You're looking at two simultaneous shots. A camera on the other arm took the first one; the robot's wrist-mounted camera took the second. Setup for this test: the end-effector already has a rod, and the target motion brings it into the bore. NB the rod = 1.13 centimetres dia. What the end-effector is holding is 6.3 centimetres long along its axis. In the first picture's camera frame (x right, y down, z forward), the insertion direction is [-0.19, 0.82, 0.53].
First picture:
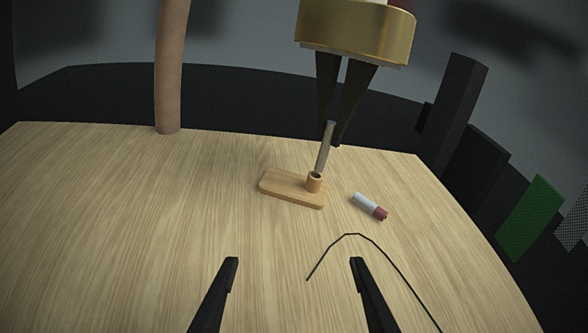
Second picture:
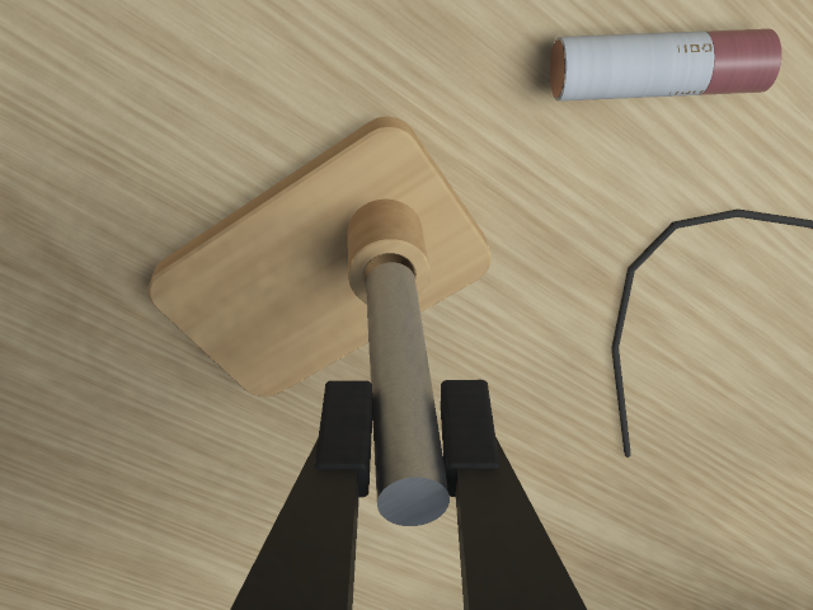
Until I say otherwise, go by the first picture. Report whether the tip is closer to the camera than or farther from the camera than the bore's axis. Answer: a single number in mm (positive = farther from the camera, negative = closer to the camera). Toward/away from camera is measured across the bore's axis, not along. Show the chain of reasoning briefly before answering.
The first picture: tip at (318, 170), bore at (315, 175)
The second picture: tip at (390, 283), bore at (389, 276)
Let g be the gap along the axis, d the offset away from the first picture's camera, and s the offset to the right in the first picture
s ≈ 1.1 mm
In the first picture it looks 6.7 mm out along the axis: 0.84 g + 0.54 d = 6.7
In the second picture it looks 1.7 mm out along the axis: 0.54 g - 0.75 d - 0.39 s = 1.7
Solving: g = 6.7 mm, d = 2.0 mm
So: 2.0
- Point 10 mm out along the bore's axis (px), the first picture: (317, 168)
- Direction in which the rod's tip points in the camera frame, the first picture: [-0.19, 0.82, 0.53]
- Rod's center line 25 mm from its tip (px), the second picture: (397, 352)
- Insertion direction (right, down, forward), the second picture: [-0.07, -0.56, 0.82]
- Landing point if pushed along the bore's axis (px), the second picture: (389, 268)
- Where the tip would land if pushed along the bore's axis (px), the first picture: (317, 174)
